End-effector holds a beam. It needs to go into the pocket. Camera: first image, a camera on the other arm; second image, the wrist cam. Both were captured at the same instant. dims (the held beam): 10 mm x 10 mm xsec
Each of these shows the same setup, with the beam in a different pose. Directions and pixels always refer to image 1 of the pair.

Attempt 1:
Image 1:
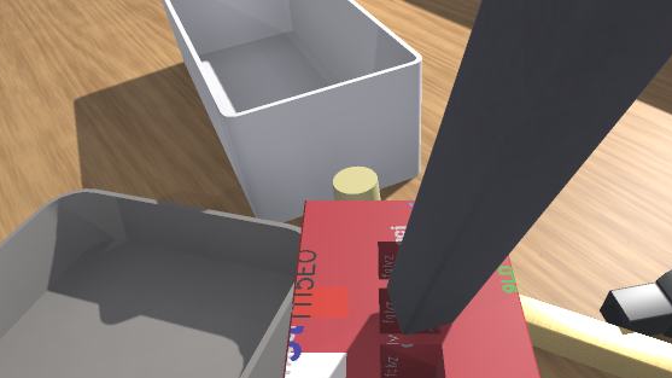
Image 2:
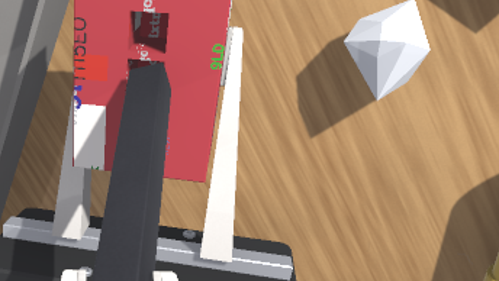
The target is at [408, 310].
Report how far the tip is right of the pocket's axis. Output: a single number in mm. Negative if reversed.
+1.9
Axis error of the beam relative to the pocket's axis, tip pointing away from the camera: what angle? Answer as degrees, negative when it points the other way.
+18
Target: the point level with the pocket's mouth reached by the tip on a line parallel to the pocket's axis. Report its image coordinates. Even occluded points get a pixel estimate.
[419, 309]

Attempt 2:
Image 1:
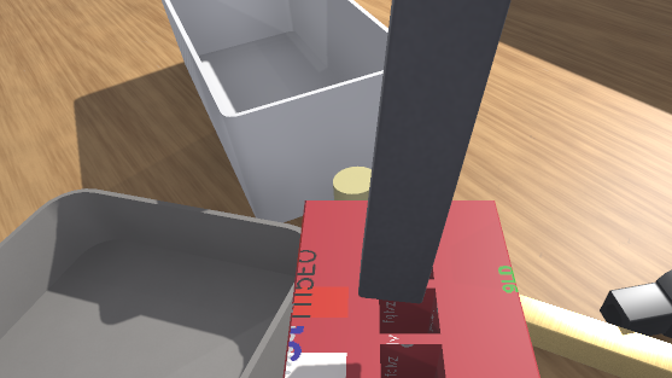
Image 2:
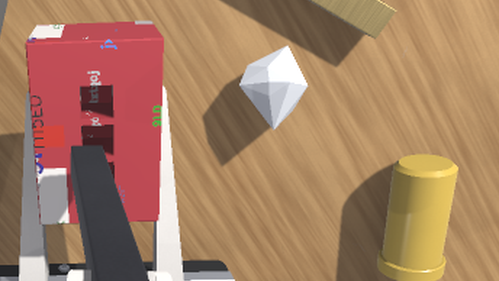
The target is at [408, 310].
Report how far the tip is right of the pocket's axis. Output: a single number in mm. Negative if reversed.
-3.4
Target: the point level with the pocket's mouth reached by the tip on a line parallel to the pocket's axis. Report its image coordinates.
[388, 321]

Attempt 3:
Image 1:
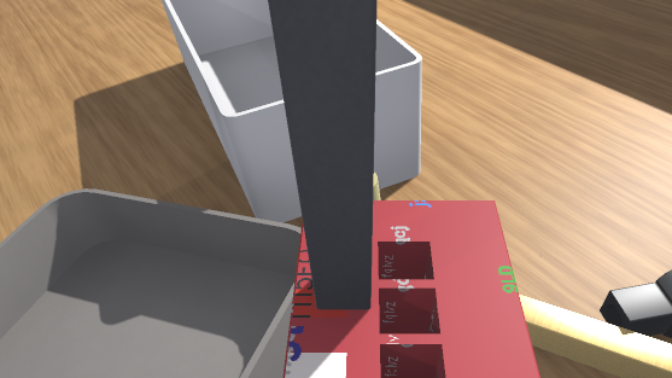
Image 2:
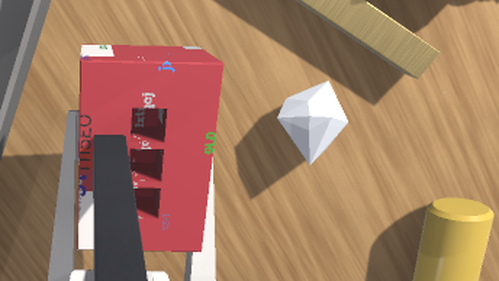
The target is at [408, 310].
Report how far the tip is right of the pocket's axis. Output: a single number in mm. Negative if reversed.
-11.9
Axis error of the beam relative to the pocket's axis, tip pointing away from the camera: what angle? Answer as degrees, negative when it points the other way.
+6
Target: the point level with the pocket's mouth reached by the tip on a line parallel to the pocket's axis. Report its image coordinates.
[344, 289]

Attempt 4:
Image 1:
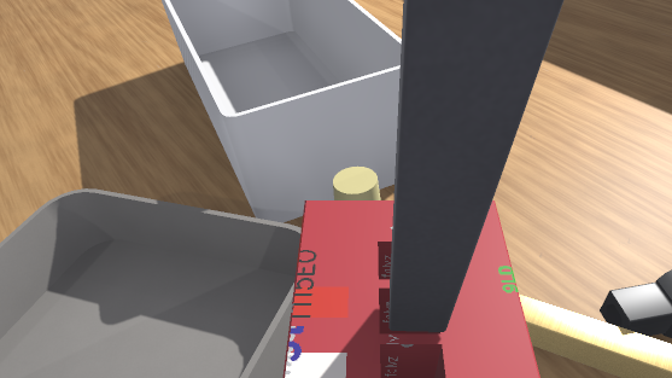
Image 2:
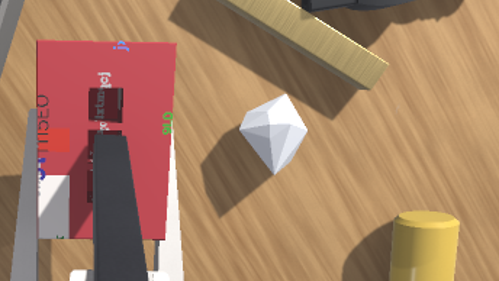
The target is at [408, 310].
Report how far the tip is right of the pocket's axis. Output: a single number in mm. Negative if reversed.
+1.5
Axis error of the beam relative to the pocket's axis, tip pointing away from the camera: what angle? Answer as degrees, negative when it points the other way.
+15
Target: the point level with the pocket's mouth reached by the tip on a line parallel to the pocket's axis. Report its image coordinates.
[416, 312]

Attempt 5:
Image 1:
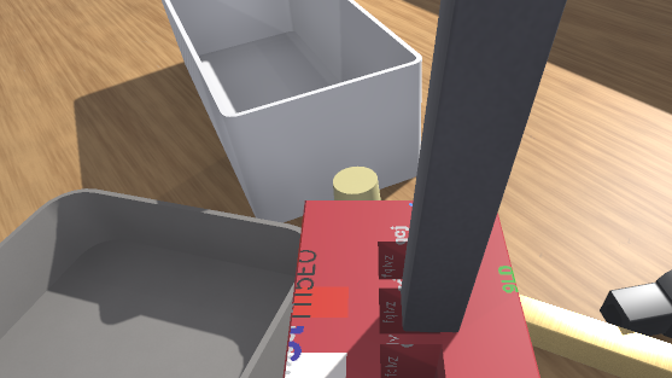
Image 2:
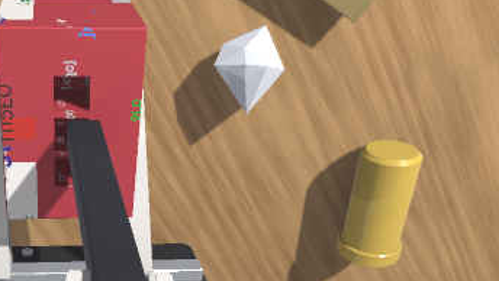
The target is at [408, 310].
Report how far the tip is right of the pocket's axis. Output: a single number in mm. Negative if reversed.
+3.7
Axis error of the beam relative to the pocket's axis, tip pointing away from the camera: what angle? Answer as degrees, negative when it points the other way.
+1
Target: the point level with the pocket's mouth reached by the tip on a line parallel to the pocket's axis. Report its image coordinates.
[429, 310]

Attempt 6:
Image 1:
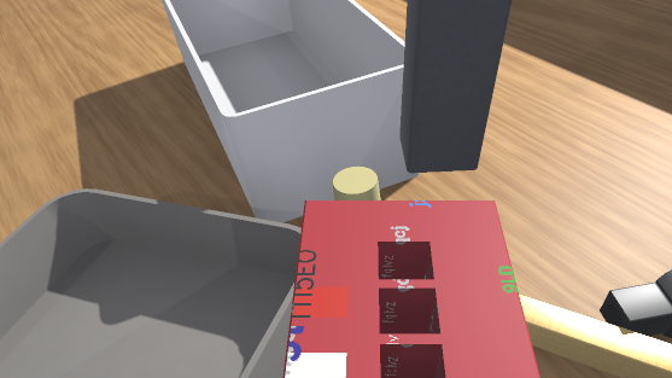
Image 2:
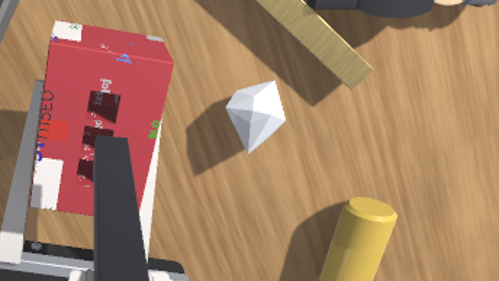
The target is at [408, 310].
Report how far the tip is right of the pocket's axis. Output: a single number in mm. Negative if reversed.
+1.5
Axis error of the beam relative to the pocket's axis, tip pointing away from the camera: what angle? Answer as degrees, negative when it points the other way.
0
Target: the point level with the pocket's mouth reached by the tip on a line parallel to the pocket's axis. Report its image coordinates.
[420, 279]
